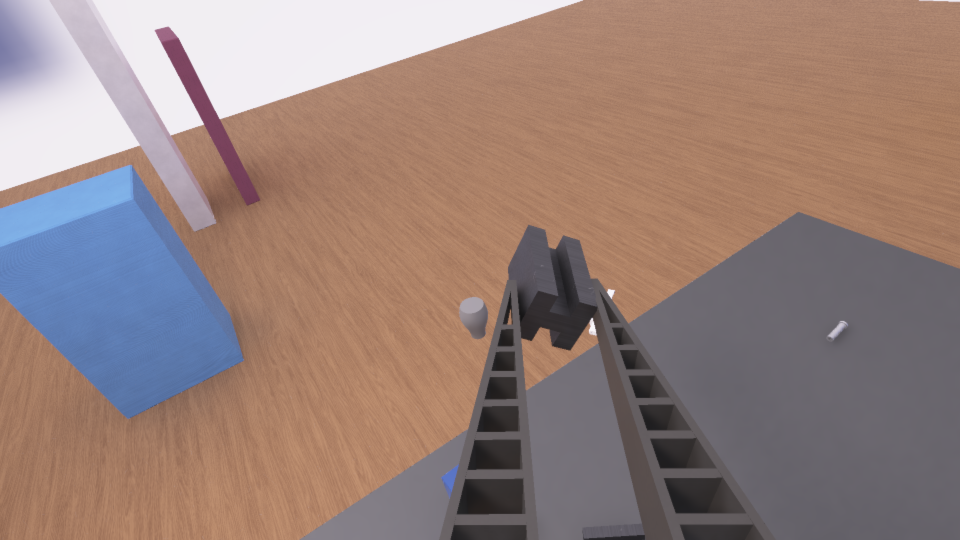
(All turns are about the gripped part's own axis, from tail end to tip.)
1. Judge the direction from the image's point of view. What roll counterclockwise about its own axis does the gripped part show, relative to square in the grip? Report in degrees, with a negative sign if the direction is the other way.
-21

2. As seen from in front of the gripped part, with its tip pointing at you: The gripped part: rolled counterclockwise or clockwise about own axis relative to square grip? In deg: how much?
21° counterclockwise

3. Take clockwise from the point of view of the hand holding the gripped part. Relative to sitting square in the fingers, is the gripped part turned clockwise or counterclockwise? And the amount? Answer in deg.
21° clockwise
